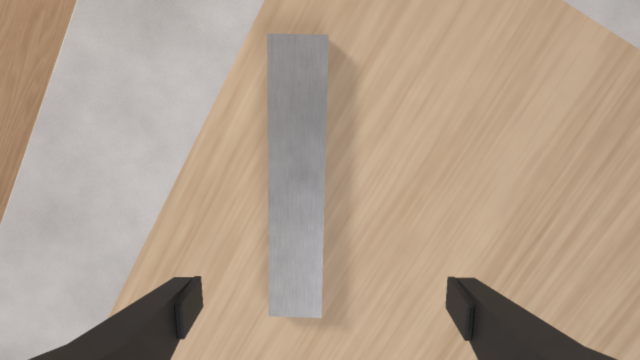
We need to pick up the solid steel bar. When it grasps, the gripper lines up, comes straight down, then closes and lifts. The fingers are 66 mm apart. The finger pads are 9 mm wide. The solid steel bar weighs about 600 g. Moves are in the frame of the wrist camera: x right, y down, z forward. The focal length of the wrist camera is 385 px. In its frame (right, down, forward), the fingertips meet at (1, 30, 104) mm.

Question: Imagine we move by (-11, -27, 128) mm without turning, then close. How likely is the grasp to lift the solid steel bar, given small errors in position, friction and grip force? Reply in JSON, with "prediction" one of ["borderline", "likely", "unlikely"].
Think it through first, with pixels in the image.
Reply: Open fingertips: (248, 184) and (357, 184)
Their height above the table: 4 mm
Way in: clear.
The fingers overlap it by 10 mm from their tips.
Width at the pads: 32 mm
Once gripped, the pads press on it head-on.
Weight: about 600 g
Center of mass: (297, 183), 2 mm horizontally from the middle of where it's gripped
The pads can hold that.
Answer: {"prediction": "likely"}

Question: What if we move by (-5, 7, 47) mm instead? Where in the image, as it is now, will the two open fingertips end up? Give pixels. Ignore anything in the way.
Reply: (225, 273) and (393, 273)

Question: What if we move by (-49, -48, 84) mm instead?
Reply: (155, 143) and (289, 142)
